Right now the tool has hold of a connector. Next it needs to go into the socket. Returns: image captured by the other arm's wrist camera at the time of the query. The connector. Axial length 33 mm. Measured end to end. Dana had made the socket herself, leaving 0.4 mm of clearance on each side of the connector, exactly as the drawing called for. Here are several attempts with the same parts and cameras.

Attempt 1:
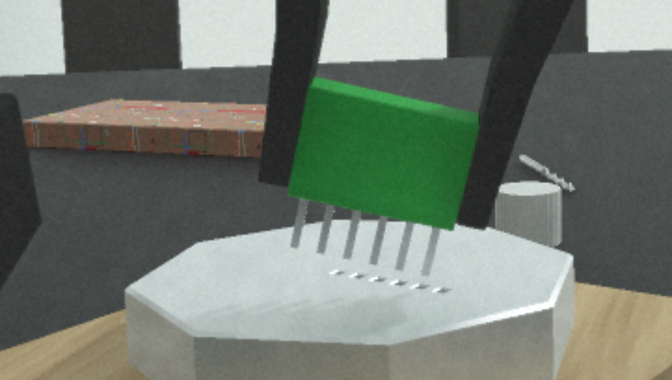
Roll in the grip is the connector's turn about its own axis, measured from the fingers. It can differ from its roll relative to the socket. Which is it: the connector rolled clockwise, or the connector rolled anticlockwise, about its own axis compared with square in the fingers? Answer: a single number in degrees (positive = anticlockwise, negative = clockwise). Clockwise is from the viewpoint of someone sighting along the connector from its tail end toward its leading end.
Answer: 0
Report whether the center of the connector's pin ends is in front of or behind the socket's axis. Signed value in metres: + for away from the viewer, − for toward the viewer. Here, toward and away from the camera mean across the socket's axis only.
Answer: -0.0068
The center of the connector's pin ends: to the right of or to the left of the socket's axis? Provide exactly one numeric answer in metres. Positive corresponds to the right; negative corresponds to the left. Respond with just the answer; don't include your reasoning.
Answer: -0.0054
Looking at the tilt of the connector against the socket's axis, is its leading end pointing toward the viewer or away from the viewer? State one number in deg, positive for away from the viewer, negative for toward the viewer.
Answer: 12
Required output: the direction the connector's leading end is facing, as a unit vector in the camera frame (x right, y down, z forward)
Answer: [-0.23, 0.92, 0.32]
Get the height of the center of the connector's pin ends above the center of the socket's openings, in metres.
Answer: 0.0063 m

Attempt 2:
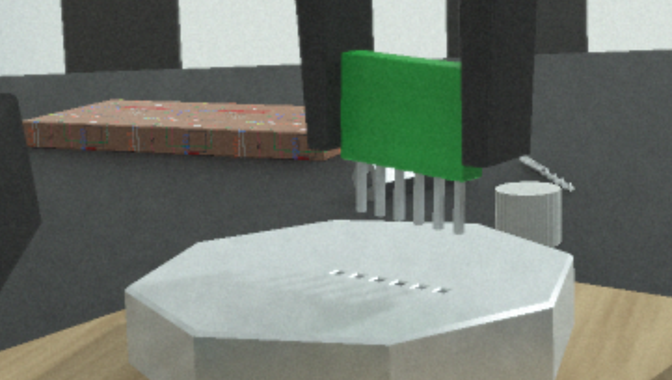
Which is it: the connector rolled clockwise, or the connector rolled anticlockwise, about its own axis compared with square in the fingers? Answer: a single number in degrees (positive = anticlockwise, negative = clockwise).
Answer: -4
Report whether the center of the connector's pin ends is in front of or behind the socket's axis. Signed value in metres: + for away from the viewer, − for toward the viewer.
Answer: 0.0062
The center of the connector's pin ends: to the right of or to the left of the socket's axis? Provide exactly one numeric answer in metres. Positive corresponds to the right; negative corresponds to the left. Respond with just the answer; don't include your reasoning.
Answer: 0.0042
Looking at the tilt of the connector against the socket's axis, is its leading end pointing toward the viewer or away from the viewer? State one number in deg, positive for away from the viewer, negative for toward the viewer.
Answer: 2
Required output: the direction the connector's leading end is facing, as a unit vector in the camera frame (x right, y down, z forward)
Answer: [-0.02, 0.98, 0.18]
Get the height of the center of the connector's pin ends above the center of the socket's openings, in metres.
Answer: 0.0103 m

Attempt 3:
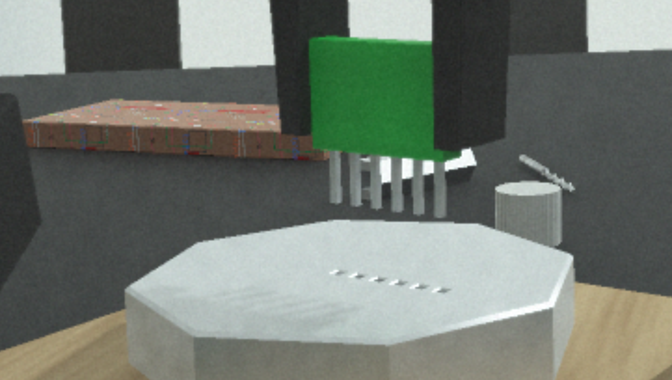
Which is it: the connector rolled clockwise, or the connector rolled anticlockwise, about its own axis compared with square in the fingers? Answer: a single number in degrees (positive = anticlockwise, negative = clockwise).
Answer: 0
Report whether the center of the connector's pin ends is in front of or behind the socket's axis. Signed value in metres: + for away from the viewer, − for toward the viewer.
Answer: 0.0000
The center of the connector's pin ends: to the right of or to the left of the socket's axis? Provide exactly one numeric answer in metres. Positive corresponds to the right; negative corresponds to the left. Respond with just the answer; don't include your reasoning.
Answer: 0.0000
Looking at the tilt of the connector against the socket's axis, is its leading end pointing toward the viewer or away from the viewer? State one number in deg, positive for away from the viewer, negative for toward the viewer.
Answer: 0
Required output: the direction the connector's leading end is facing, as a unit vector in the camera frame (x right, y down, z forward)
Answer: [0.02, 0.99, 0.15]
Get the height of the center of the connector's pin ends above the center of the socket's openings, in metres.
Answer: 0.0144 m

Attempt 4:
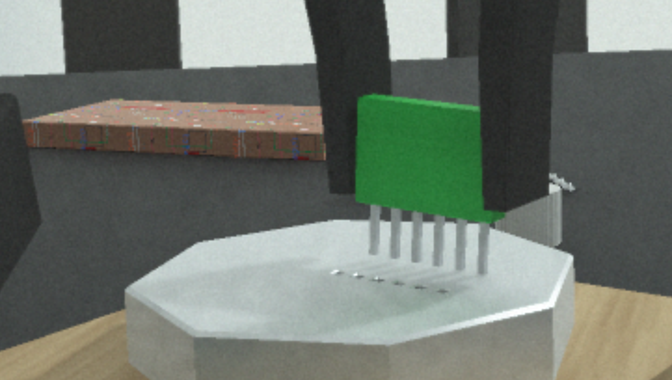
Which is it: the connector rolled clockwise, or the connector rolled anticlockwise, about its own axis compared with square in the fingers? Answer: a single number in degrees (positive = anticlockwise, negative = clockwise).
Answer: 6
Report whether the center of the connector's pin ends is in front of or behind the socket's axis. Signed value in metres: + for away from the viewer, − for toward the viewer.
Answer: 0.0088
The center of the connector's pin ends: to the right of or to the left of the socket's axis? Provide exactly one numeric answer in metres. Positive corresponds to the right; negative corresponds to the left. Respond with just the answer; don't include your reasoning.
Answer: 0.0077
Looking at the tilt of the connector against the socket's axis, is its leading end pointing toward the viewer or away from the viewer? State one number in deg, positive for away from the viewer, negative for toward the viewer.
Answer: 0
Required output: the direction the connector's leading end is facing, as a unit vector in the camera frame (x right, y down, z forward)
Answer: [-0.04, 0.99, 0.15]
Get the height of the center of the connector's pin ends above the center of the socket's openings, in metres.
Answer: 0.0009 m

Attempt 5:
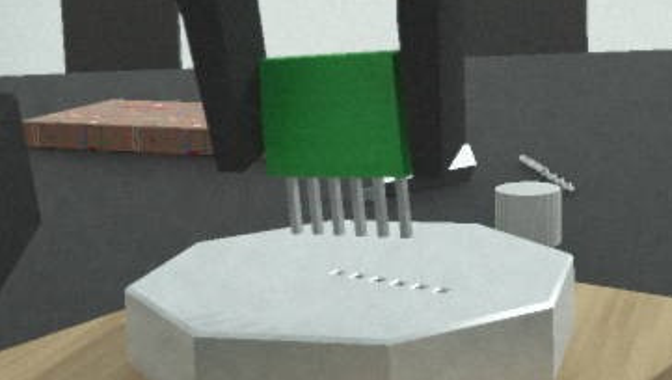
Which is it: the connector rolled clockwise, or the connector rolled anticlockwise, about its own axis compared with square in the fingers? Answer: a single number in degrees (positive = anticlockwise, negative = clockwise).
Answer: -18
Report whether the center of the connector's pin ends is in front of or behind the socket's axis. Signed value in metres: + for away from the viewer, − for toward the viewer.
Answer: -0.0168
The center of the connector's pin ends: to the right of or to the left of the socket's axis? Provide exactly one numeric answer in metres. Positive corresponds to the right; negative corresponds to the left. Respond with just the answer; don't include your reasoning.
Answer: -0.0070
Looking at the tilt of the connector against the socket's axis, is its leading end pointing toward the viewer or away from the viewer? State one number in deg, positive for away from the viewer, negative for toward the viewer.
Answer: -3
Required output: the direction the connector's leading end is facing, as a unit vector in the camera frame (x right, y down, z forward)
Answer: [0.09, 0.99, 0.10]
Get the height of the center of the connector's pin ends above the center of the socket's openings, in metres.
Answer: 0.0137 m

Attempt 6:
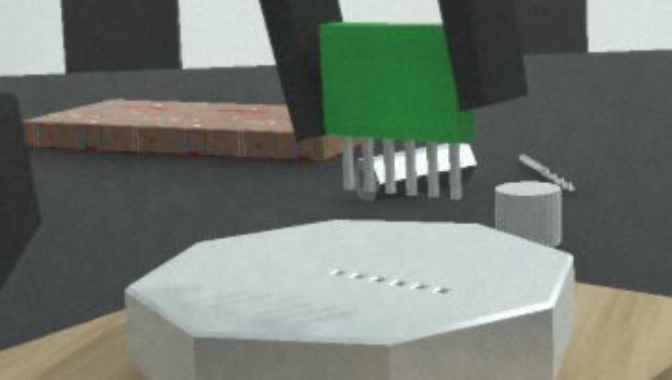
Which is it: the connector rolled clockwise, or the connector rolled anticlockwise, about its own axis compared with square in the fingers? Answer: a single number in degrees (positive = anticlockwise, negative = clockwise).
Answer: 0
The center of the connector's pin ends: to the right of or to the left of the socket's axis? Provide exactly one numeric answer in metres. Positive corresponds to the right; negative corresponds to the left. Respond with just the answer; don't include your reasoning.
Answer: 0.0029
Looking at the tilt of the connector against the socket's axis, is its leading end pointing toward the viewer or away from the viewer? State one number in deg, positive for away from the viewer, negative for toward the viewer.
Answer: -1
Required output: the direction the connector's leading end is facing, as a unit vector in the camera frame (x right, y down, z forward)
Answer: [0.03, 0.99, 0.14]
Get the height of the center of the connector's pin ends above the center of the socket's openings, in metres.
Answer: 0.0175 m

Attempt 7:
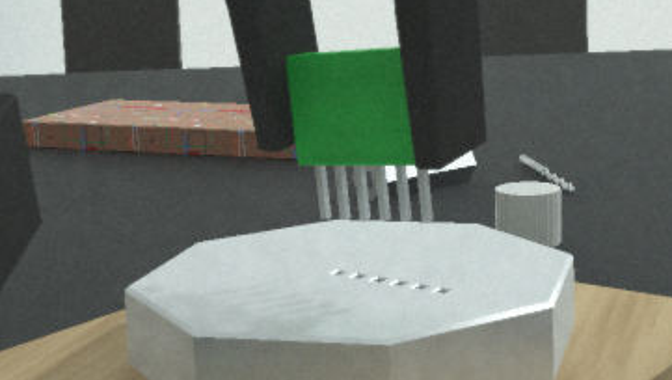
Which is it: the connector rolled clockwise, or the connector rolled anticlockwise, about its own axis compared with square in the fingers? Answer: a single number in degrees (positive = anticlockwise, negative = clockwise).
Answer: 0
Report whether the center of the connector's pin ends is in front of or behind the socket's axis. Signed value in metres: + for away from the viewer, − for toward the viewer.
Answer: -0.0010
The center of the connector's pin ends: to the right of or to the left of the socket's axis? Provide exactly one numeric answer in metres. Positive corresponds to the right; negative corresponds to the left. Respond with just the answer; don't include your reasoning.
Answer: -0.0023
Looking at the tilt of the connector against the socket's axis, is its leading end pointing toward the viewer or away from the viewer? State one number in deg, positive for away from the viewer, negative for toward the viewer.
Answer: -3
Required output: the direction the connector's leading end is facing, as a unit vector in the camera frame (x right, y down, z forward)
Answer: [0.10, 0.99, 0.10]
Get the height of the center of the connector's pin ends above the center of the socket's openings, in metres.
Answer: 0.0127 m

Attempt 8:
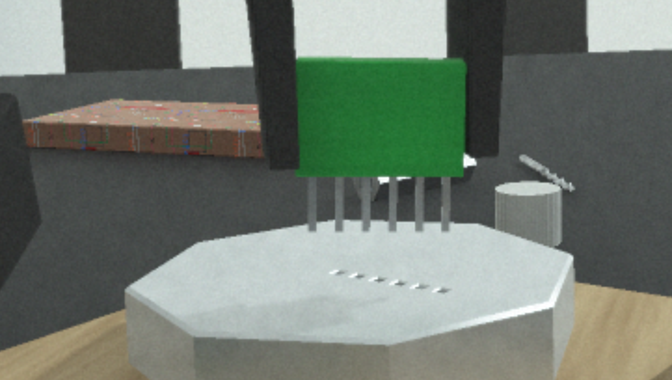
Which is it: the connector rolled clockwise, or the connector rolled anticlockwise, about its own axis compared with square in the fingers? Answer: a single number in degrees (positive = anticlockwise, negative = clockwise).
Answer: -9
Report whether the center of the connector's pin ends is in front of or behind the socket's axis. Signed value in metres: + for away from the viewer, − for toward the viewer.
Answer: -0.0049
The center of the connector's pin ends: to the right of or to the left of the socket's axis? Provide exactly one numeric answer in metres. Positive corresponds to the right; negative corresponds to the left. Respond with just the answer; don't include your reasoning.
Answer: -0.0016
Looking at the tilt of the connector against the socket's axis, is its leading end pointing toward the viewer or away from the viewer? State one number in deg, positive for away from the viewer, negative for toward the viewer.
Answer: 2
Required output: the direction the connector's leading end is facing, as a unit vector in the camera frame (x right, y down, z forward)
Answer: [-0.03, 0.98, 0.17]
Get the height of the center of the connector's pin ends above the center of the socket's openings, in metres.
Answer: 0.0114 m
